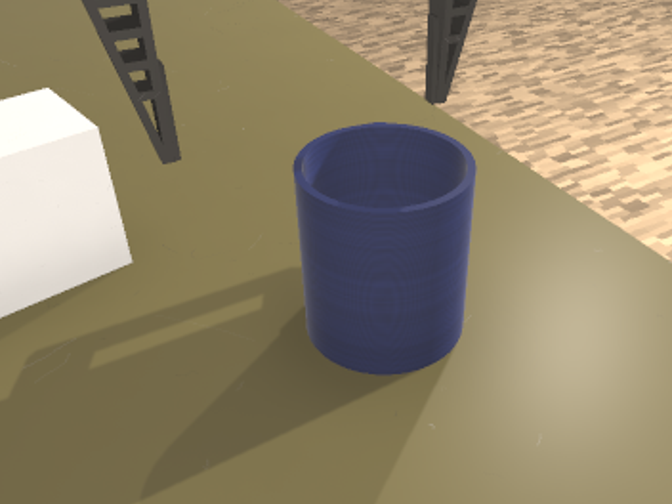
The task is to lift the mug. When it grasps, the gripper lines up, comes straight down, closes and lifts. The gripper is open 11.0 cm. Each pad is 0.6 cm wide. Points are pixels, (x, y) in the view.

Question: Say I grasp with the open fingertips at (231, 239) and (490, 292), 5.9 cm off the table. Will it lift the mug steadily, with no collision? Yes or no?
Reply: No
